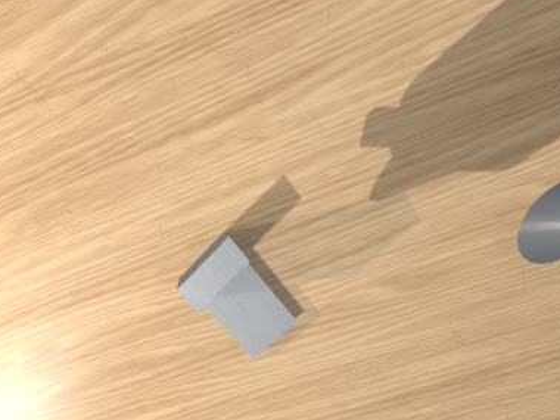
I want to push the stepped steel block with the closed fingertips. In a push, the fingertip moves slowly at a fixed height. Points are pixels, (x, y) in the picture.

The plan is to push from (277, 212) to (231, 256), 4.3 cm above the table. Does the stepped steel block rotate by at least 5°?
Yes.
